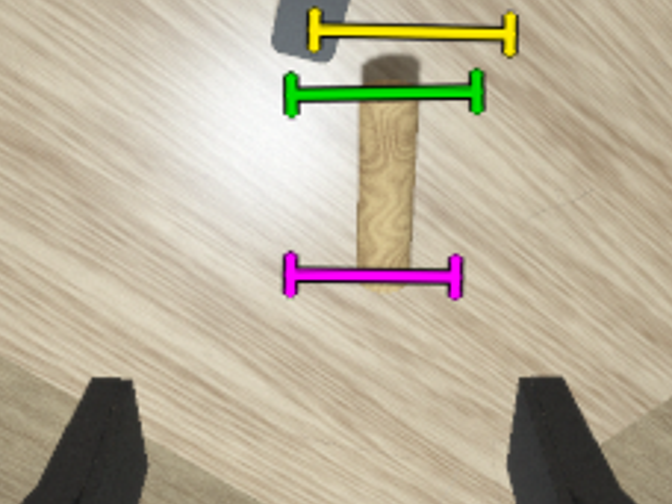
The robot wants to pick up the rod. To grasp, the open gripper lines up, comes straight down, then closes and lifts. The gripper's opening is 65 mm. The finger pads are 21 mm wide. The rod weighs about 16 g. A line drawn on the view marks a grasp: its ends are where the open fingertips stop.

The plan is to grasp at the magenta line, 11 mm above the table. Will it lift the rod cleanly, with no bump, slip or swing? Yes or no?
Yes
